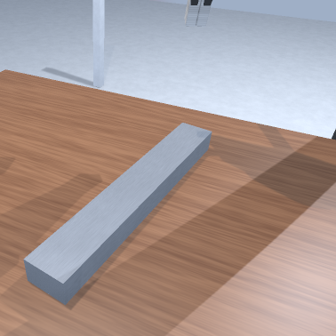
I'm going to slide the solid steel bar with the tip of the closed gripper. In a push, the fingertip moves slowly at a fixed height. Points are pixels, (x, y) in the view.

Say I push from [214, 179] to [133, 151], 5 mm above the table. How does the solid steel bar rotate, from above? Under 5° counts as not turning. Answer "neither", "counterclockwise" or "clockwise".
counterclockwise
